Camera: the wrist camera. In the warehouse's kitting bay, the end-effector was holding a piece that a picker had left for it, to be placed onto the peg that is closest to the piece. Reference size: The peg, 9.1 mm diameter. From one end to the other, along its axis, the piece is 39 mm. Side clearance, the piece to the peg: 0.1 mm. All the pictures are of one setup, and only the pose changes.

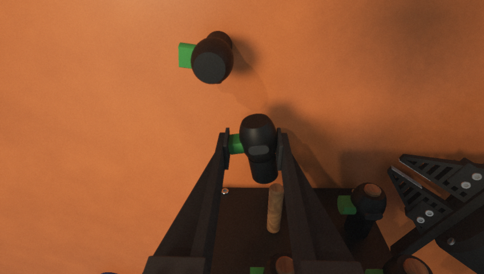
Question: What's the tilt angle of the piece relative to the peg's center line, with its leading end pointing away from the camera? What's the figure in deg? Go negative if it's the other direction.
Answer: +2
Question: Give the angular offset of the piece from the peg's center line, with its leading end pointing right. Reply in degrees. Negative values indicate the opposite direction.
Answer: +9

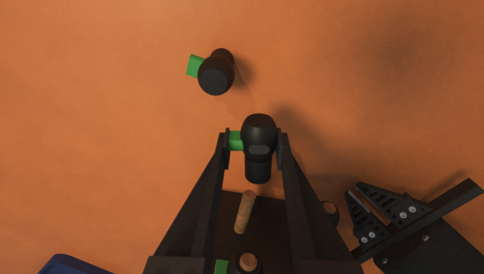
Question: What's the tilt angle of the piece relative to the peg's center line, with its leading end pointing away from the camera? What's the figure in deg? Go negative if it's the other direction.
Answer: +4
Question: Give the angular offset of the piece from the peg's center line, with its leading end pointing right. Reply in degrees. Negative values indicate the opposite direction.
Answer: +11

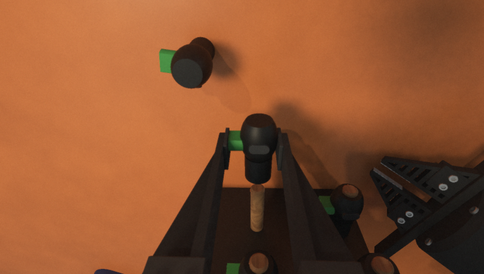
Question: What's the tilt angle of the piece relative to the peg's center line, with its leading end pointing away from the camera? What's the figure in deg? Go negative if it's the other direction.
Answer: 0
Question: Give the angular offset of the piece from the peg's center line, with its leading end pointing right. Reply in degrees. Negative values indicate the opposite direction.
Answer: 0

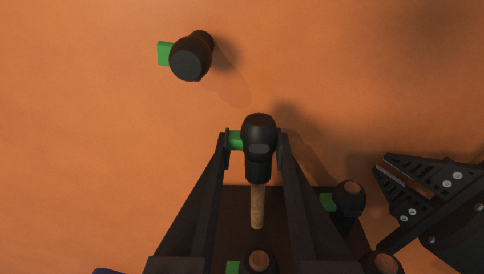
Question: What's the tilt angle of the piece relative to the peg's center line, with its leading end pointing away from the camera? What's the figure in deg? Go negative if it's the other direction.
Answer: -2
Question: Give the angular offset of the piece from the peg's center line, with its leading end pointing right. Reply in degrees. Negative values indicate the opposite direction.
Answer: 0

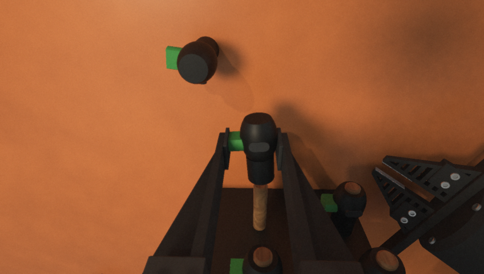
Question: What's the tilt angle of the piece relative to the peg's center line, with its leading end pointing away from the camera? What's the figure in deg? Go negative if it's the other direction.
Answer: -2
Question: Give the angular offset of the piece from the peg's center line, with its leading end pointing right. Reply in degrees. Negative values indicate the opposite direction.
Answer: +4

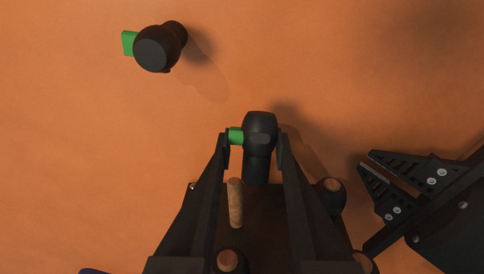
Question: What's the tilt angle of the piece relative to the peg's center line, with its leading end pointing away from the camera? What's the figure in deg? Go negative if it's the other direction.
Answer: -20
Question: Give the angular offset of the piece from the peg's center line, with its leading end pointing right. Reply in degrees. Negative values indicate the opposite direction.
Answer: -6

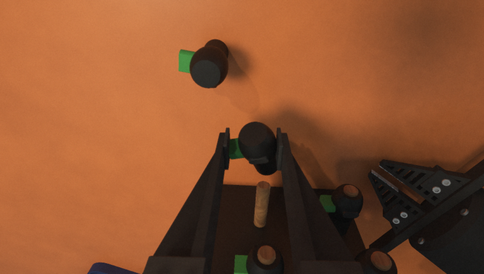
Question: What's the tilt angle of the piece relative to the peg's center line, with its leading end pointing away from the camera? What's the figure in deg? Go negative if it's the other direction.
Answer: +27
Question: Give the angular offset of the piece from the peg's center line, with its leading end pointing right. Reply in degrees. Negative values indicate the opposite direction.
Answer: +13

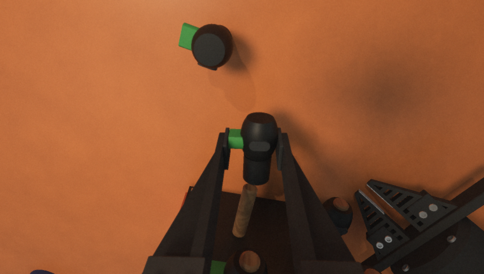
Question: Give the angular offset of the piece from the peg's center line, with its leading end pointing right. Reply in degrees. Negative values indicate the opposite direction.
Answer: +9
